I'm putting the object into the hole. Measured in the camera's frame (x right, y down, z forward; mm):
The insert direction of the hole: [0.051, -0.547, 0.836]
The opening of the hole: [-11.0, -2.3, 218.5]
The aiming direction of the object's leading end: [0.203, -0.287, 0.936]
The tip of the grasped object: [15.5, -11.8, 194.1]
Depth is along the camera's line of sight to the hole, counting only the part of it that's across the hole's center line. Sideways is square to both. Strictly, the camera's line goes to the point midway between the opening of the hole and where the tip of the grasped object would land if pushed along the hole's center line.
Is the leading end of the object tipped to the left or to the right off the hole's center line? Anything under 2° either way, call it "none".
right
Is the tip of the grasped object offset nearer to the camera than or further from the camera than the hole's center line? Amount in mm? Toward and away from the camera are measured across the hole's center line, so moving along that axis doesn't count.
nearer, 23.1 mm
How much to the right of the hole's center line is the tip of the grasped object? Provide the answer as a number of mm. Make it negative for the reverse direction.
+25.9
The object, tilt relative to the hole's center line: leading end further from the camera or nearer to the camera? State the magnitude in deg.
further, 15°
